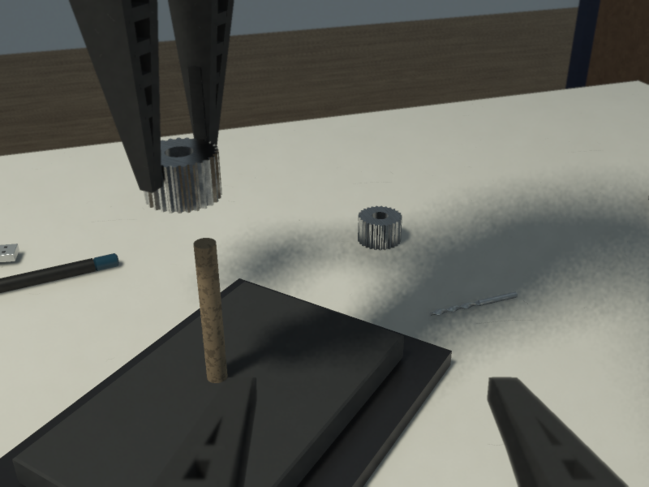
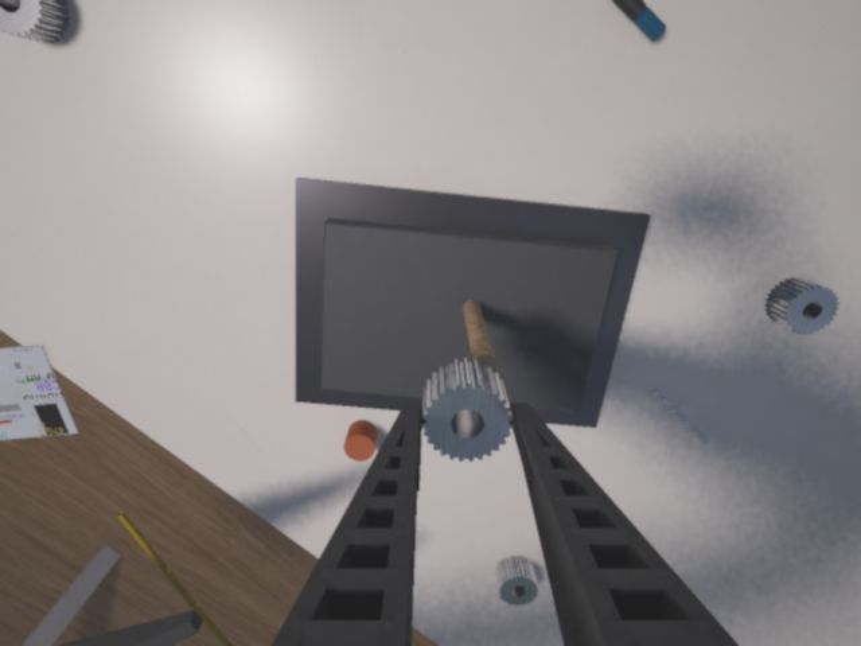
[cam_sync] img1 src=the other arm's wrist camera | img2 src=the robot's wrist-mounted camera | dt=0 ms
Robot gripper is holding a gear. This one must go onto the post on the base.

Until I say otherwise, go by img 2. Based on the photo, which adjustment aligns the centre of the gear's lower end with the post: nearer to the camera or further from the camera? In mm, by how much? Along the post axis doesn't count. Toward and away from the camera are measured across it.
1.9 mm further

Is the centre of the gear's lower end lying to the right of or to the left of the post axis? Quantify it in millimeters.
8.3 mm left

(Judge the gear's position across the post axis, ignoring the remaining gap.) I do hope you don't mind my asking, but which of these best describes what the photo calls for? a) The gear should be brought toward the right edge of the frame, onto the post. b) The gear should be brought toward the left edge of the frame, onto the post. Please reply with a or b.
a

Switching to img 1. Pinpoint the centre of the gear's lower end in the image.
(183, 196)

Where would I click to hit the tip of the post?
(204, 243)

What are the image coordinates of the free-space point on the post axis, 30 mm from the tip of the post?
(197, 162)

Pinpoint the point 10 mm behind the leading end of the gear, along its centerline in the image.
(180, 167)

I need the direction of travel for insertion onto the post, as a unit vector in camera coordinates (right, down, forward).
[0.00, 0.87, 0.49]

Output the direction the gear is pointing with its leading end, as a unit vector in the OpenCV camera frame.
[0.00, 0.87, 0.49]

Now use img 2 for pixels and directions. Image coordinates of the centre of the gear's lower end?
(464, 395)

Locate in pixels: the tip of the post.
(484, 364)

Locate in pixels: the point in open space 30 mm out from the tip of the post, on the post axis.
(495, 411)

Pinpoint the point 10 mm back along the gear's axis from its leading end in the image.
(466, 413)

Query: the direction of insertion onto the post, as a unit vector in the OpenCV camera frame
[0.00, -0.34, 0.94]

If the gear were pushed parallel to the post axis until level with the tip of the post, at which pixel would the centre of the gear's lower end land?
(460, 363)

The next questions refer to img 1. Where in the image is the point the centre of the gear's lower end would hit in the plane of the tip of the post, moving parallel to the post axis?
(189, 254)
